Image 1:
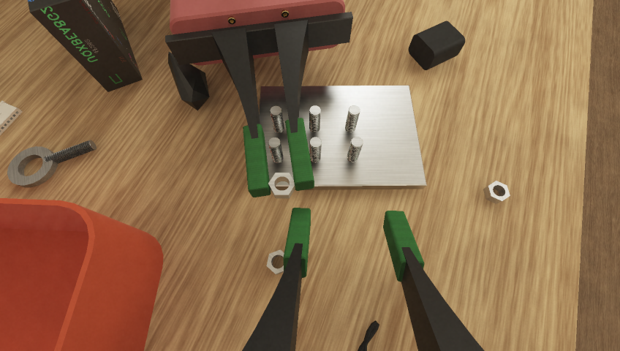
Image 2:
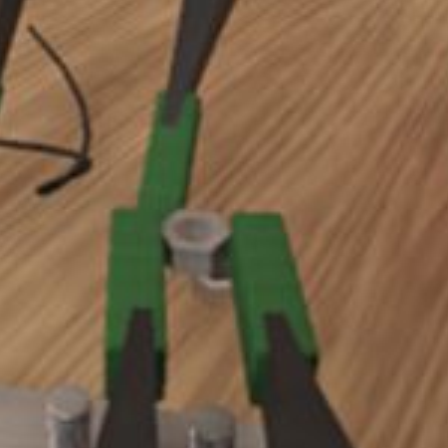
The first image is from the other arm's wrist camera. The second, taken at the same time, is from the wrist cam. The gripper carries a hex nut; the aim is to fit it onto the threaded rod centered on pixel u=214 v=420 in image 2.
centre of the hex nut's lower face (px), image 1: (282, 187)
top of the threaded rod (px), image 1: (274, 142)
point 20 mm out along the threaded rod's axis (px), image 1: (270, 125)
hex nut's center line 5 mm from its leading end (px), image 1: (282, 184)
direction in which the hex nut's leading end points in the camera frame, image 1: [-0.03, 0.40, 0.92]
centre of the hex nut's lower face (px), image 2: (194, 255)
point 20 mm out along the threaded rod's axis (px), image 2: (220, 336)
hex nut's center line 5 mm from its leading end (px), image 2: (194, 236)
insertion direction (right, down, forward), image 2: [0.02, 0.87, 0.49]
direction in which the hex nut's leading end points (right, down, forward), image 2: [0.05, 0.87, 0.49]
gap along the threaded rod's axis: 8.6 mm
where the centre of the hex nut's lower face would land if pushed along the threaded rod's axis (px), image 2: (192, 287)
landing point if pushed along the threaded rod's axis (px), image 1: (283, 193)
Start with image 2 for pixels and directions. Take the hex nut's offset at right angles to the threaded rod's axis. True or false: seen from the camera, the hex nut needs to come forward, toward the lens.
True
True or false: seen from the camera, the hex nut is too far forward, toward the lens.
False
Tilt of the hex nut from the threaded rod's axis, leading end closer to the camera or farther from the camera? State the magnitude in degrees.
farther, 1°
